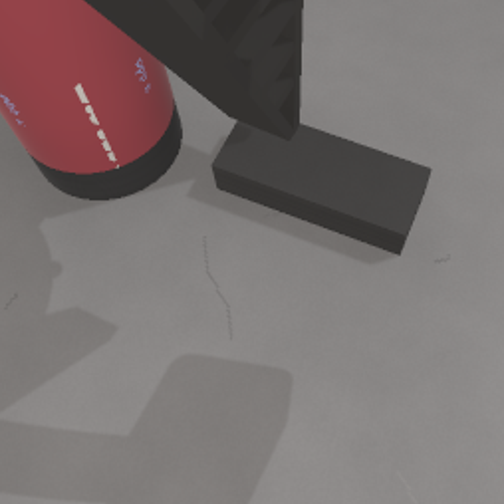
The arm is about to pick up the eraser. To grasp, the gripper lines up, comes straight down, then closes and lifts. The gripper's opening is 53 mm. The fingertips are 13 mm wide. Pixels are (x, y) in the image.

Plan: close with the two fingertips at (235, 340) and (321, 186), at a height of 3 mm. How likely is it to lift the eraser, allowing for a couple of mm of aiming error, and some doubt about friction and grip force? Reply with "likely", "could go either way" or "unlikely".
unlikely
